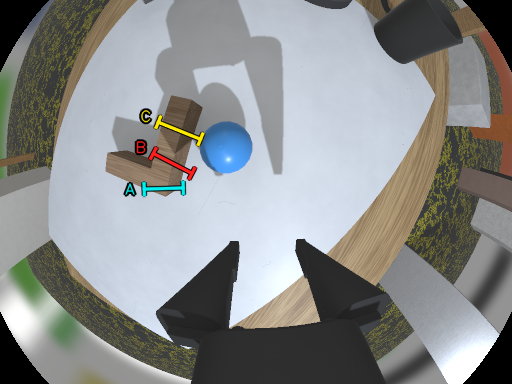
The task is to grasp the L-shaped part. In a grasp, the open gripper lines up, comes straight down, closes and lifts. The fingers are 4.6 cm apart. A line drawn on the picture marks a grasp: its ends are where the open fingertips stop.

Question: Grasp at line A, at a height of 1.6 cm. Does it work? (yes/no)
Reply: no
